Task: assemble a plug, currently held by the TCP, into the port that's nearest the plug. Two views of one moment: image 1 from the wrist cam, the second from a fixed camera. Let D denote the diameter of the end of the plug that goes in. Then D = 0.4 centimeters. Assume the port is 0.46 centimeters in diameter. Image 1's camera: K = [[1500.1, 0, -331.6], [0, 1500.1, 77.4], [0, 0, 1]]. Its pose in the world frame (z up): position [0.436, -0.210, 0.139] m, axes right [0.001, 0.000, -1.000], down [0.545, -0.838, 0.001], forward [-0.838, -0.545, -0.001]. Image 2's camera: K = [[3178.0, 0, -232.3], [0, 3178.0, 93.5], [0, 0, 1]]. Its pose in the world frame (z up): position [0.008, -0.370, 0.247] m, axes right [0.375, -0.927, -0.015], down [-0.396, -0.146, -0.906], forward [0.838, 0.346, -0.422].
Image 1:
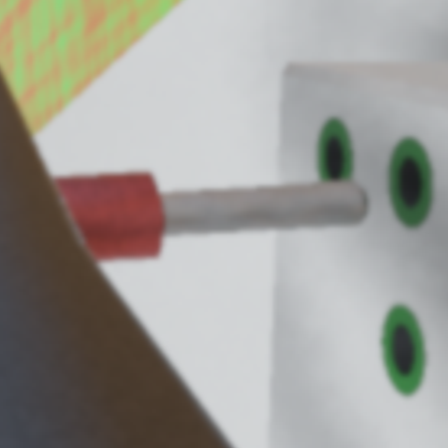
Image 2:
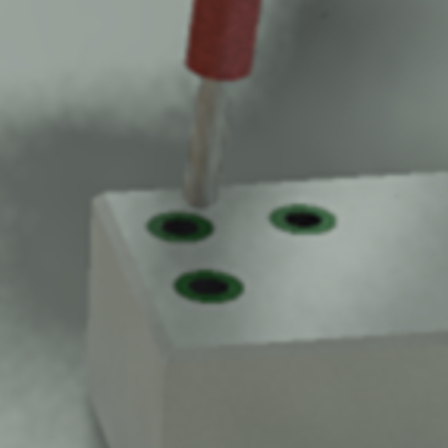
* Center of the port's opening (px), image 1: [410, 182]
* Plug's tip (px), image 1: [362, 202]
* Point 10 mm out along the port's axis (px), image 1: [294, 182]
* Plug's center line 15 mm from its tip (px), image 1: [186, 212]
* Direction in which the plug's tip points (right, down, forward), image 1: [1.00, -0.06, -0.06]
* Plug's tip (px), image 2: [199, 202]
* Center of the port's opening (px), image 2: [180, 227]
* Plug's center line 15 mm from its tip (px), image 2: [214, 88]
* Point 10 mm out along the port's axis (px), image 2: [183, 151]
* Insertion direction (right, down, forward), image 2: [0.02, 0.91, 0.42]
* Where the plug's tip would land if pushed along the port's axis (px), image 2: [197, 230]
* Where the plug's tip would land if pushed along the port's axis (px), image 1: [404, 202]

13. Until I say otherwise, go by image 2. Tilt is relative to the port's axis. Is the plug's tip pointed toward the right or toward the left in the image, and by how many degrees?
Toward the left, 5°

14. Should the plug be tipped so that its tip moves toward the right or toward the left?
Its tip should move toward the right.

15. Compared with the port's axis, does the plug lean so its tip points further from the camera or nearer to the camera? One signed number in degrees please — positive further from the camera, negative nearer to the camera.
+2
